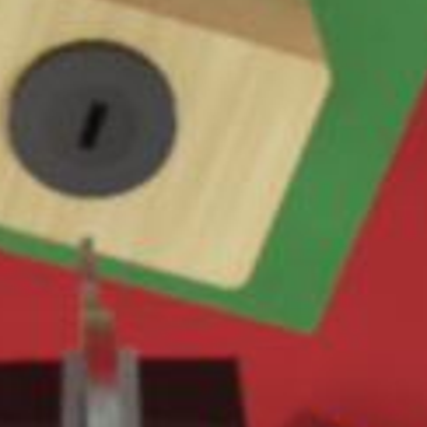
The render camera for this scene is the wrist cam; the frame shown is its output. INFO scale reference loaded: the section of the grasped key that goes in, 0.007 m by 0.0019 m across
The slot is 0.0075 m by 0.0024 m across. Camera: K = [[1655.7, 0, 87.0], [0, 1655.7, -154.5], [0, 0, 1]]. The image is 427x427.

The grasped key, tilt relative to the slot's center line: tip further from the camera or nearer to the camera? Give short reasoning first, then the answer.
If it were straight, the grasped key would be seen about 34° from end-on
It's seen about 28° from end-on
Its tail end leans 34 - 28 = 6° nearer to the camera, so its tip points further from the camera
=> further
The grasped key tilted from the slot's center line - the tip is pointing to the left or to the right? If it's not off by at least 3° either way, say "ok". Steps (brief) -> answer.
Tip at (85, 245)
30 mm back along its center line: (95, 385)
If it were straight, that would be at (86, 409)
The difference has a component of 9.6 px to the right
At about 9.66 px/mm, that's 9.6 / 9.66 = 1.0 mm
Its tail end leans asin(1.0 / 30) = 2° that way, so its tip points to the left
=> ok
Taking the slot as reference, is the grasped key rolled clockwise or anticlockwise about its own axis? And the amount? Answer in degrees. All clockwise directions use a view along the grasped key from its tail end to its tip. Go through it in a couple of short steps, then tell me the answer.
Across its tip, its midline runs from (77, 245) to (93, 244)
Matched to the slot, that would run from (78, 242) to (93, 247)
So it's rolled about 19° anticlockwise
=> anticlockwise, 19°
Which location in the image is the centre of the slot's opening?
(92, 126)
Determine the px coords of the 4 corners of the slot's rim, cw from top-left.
(92, 100), (109, 105), (92, 151), (75, 147)
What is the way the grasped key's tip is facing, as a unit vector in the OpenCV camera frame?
[-0.04, -0.25, 0.97]
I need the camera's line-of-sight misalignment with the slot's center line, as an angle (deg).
30°
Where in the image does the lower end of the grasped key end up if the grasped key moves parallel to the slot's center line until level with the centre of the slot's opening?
(85, 132)
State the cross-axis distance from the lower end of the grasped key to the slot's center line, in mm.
1.4 mm
